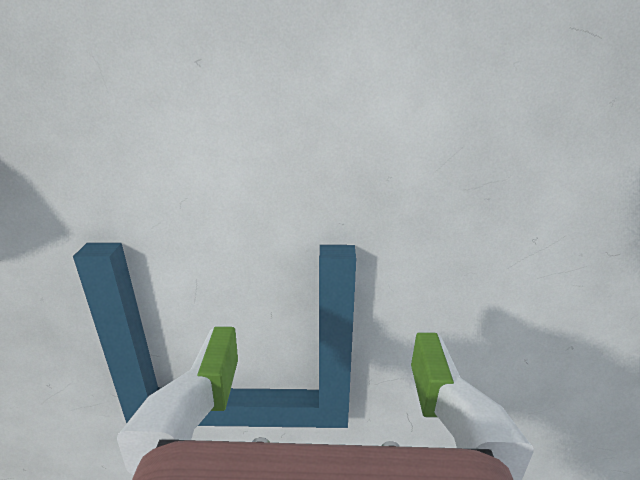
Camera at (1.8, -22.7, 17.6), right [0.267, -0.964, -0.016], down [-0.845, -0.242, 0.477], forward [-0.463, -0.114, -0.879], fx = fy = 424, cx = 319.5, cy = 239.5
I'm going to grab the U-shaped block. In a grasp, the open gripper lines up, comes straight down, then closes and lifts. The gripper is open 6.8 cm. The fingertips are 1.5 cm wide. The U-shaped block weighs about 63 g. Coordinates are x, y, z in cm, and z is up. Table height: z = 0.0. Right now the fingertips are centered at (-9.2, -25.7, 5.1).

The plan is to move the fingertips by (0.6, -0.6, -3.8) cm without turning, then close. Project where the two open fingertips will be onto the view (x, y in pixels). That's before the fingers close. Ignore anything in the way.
(268, 279) and (417, 284)

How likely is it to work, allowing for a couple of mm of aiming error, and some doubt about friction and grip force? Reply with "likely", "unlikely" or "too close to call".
too close to call
